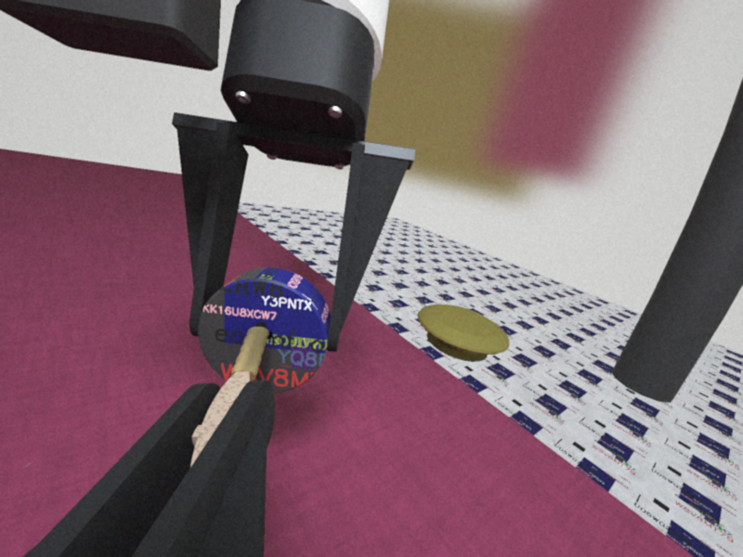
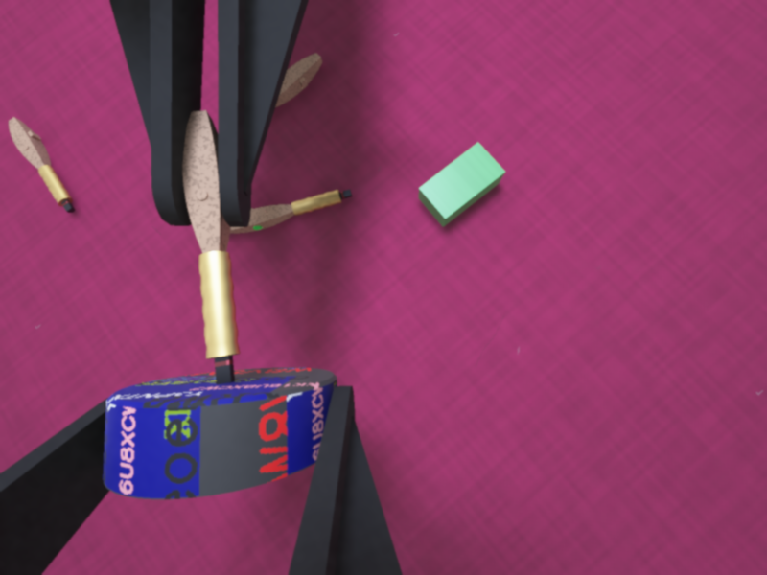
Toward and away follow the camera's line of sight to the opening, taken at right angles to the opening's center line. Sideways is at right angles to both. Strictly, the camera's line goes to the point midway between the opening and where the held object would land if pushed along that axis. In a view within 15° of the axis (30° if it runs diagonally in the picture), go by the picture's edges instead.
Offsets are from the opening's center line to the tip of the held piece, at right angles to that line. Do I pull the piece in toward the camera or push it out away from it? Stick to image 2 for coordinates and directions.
Push it out away from the camera, 4.6 mm.

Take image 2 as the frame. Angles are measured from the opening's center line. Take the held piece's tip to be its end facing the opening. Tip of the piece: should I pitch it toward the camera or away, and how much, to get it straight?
Away, 7°

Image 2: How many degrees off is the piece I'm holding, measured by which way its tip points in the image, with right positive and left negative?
5°
